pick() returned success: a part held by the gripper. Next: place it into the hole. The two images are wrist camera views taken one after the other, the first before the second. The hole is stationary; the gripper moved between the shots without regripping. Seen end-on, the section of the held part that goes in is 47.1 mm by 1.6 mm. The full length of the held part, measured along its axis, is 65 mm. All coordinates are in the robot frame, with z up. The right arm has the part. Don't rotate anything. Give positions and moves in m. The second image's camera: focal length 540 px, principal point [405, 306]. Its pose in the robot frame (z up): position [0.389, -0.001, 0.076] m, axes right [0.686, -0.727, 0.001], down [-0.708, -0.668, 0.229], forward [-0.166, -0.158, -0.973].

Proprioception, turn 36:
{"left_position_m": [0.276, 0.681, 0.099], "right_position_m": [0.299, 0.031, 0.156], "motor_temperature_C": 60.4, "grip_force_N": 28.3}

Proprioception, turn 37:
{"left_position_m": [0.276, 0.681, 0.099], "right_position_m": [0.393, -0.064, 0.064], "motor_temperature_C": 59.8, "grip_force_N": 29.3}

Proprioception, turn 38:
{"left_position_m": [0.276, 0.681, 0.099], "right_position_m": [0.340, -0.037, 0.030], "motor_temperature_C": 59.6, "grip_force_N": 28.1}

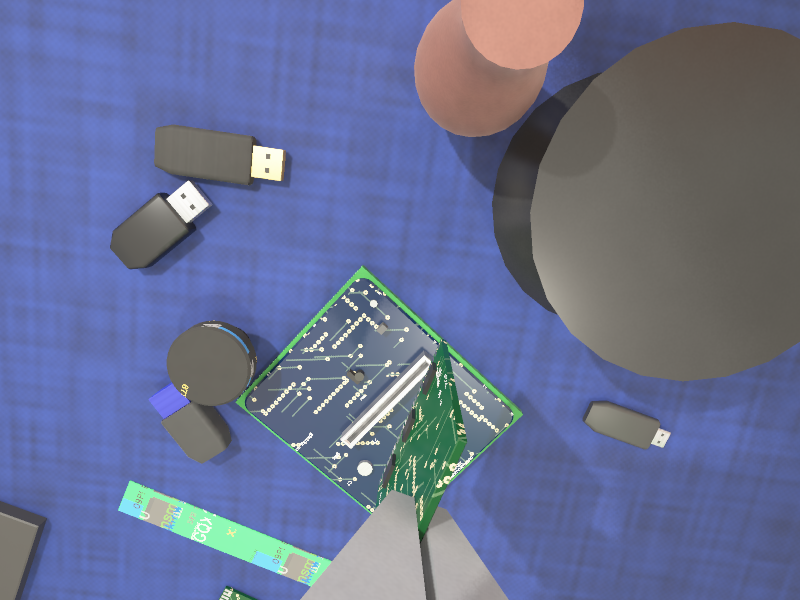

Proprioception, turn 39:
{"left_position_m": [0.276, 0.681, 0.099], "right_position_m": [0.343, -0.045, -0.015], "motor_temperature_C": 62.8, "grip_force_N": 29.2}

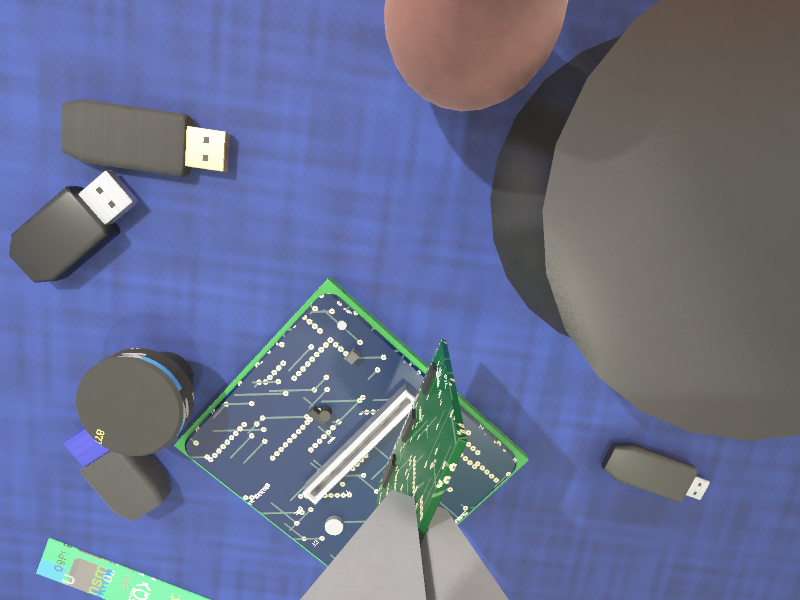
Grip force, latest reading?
29.2 N

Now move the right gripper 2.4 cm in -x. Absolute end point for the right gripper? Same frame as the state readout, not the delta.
[0.319, -0.045, -0.015]
